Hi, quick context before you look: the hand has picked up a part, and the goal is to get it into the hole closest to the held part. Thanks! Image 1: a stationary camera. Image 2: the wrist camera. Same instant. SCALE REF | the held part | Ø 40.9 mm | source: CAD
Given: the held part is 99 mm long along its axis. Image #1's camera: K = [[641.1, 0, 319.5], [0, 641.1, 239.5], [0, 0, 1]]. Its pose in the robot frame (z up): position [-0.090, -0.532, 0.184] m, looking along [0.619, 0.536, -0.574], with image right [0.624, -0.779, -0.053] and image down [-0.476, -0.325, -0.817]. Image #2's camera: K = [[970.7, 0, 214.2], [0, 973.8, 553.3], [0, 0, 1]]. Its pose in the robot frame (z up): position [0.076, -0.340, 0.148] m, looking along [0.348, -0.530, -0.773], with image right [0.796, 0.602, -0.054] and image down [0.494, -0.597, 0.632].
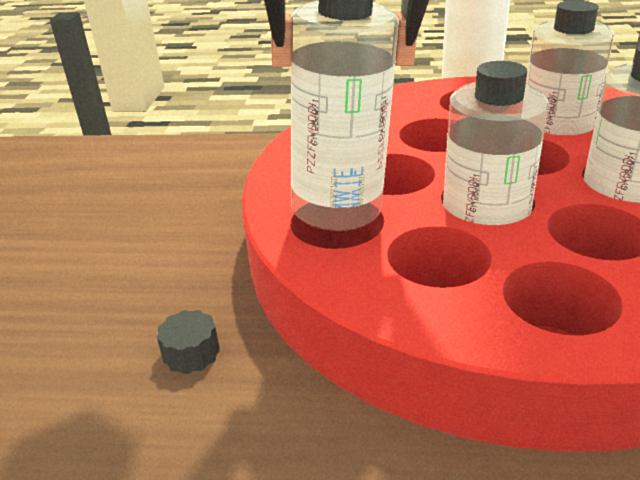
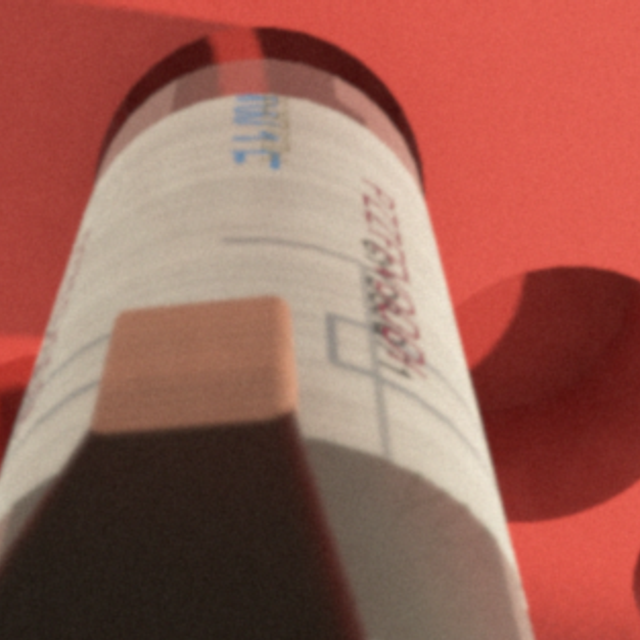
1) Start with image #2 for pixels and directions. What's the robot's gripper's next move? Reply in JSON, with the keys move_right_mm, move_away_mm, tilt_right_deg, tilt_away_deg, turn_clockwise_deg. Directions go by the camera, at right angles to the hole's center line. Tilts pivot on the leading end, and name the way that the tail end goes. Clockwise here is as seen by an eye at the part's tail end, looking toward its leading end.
{"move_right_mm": 0.0, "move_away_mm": 0.3, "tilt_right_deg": 0, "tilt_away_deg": -5, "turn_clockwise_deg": 0}
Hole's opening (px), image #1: (337, 221)
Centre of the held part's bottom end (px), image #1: (335, 208)
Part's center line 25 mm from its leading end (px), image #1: (338, 159)
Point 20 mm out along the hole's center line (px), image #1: (335, 183)
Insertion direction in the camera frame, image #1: [0.05, 0.82, 0.57]
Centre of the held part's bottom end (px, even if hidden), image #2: (256, 229)
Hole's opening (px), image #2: (257, 210)
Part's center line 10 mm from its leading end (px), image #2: (255, 267)
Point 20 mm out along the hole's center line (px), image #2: (253, 273)
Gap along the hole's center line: 7.1 mm
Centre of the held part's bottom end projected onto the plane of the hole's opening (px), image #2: (257, 208)
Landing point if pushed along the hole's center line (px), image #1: (336, 221)
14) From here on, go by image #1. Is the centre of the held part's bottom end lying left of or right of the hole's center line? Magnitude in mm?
Left, 0.3 mm
